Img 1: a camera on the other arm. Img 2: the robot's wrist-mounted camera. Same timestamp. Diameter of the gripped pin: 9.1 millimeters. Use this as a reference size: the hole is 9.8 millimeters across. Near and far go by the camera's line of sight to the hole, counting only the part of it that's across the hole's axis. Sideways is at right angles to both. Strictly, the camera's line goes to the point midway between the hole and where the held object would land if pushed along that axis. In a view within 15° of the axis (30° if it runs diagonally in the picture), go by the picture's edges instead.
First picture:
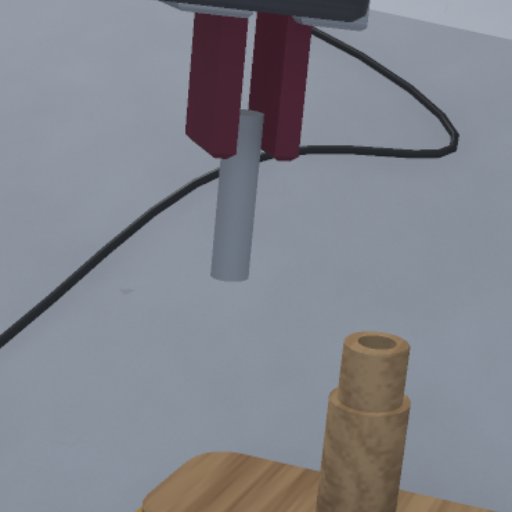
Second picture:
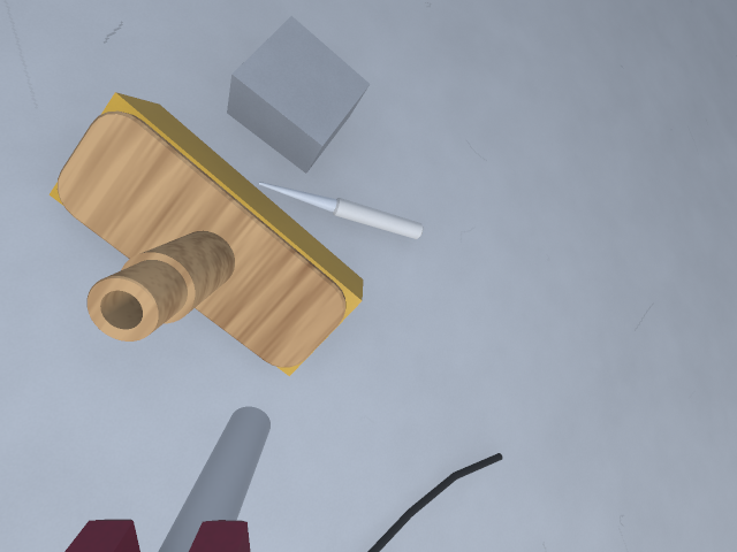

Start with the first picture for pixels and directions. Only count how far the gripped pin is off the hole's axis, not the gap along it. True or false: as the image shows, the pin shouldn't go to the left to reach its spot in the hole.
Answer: True

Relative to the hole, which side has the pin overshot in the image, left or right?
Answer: Left

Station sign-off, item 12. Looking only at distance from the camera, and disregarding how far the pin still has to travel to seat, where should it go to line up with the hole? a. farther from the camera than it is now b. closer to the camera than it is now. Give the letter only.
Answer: b
